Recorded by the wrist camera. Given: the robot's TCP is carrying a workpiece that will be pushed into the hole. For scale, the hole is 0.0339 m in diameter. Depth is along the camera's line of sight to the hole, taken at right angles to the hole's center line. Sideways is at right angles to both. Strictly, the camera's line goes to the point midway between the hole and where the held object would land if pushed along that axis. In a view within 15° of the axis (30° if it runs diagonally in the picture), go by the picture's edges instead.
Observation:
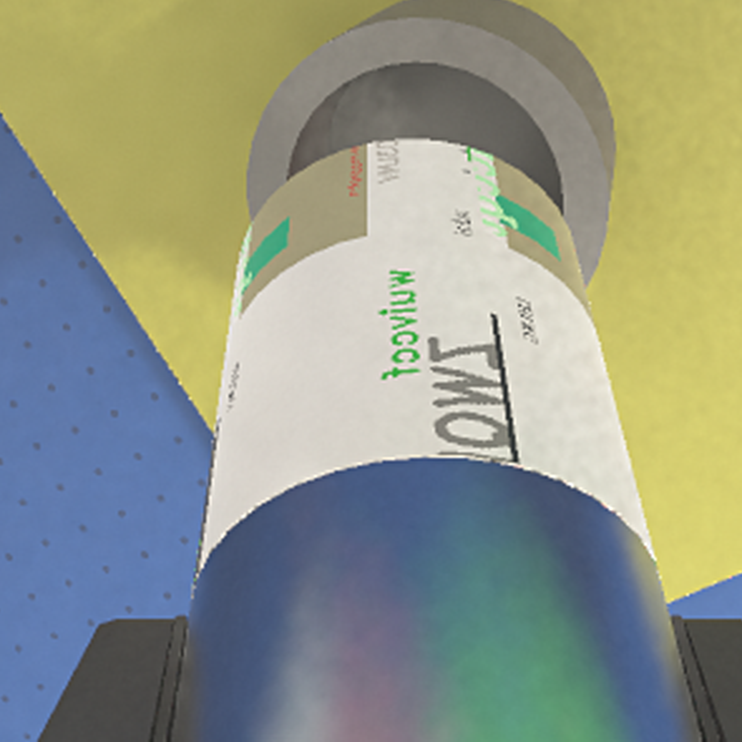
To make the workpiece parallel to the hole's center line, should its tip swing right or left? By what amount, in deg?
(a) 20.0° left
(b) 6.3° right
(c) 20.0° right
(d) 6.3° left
c

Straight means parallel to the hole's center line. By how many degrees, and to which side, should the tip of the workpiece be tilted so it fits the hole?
20.0° to the right

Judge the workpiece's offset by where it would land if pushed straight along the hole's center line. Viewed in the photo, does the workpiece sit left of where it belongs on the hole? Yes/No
No

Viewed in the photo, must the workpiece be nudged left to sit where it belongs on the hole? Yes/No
Yes

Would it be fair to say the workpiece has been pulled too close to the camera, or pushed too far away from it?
pulled

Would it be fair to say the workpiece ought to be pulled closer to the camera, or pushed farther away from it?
pushed

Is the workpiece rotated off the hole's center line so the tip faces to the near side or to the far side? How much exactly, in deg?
Near side, 9.7°

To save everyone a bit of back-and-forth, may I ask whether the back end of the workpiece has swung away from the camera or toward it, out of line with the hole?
Away

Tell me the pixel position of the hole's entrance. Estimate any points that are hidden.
(421, 200)

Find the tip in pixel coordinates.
(407, 281)

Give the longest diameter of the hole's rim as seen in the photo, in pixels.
281 px

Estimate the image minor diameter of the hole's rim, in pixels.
263 px

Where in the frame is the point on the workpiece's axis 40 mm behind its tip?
(427, 642)

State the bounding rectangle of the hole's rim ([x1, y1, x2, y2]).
[287, 63, 562, 331]

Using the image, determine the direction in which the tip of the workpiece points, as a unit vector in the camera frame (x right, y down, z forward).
[0.00, -0.52, 0.85]

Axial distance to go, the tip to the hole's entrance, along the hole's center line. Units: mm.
28.2 mm

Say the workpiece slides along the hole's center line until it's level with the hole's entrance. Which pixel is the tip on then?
(452, 200)
